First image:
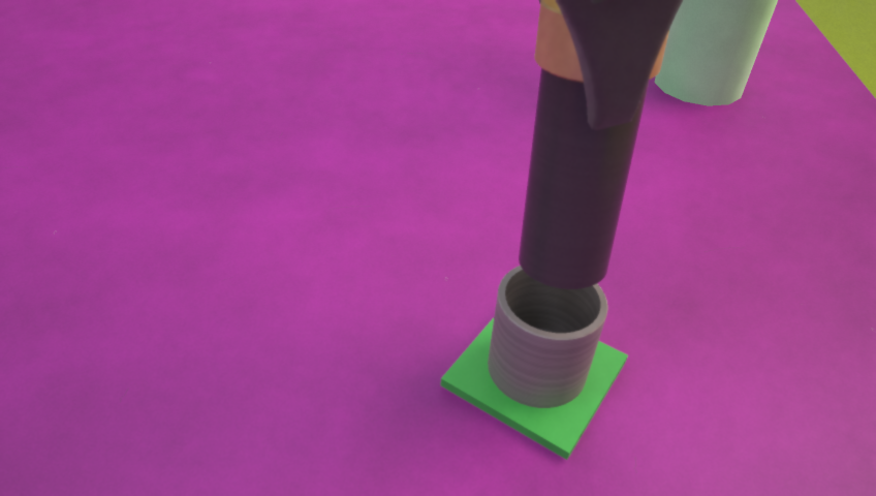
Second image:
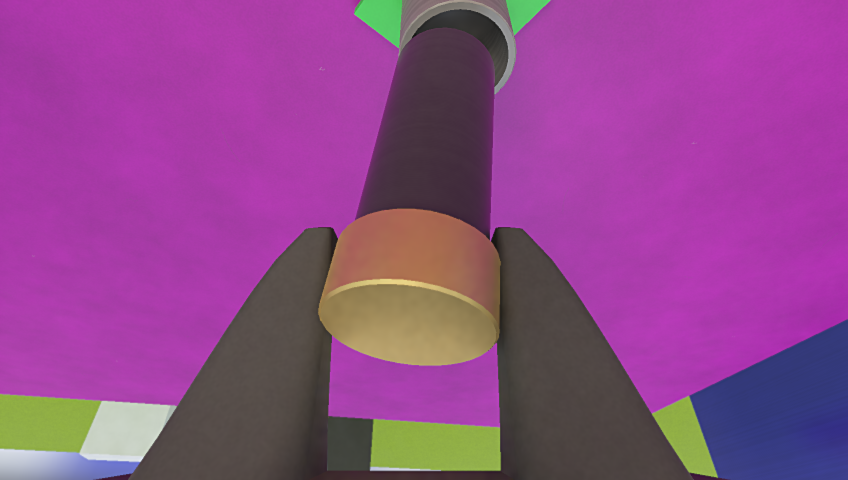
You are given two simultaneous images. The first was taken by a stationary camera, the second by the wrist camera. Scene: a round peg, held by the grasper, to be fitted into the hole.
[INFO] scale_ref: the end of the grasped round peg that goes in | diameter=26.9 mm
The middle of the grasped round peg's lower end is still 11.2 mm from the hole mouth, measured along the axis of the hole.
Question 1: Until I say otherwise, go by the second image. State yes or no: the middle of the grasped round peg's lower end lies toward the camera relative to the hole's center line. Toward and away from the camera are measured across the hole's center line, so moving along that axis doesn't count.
yes
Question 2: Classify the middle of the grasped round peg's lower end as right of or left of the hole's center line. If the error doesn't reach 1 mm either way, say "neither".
left
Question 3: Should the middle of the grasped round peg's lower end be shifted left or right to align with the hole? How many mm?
right, 3.6 mm
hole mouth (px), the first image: (552, 297)
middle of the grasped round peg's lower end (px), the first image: (562, 261)
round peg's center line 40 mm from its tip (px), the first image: (583, 141)
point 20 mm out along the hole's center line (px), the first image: (563, 248)
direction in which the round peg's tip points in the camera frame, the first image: [-0.03, 0.82, 0.57]
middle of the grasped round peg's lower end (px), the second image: (445, 76)
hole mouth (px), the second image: (457, 60)
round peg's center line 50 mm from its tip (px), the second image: (424, 215)
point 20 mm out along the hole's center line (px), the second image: (460, 102)
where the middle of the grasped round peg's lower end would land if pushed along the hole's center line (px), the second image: (444, 53)
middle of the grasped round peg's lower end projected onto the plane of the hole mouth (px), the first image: (556, 288)
